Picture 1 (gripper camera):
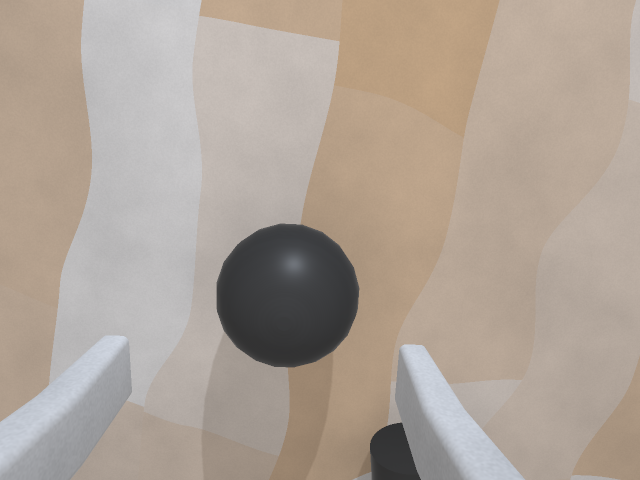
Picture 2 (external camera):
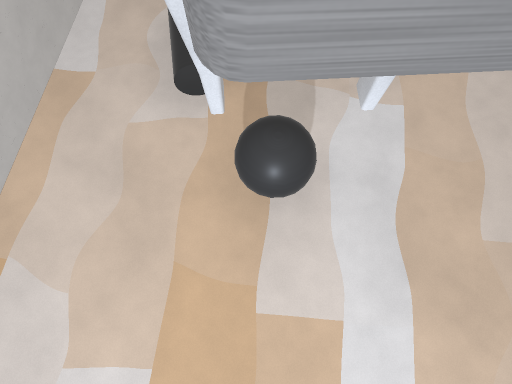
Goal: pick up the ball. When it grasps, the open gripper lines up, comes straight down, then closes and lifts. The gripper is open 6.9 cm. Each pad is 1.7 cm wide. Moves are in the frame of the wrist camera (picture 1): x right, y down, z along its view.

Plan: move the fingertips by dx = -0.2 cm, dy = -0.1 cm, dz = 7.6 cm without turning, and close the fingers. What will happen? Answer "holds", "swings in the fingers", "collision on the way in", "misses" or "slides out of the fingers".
holds
